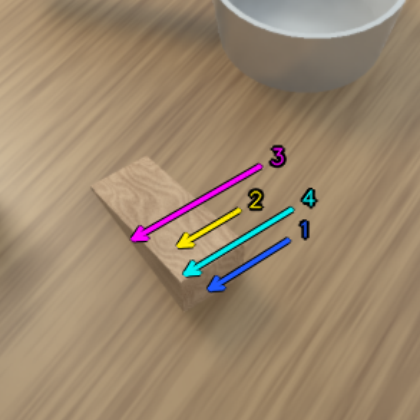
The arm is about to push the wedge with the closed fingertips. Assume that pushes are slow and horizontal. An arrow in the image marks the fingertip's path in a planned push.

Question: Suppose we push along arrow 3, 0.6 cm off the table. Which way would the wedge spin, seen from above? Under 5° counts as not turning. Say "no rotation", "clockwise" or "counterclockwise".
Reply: counterclockwise
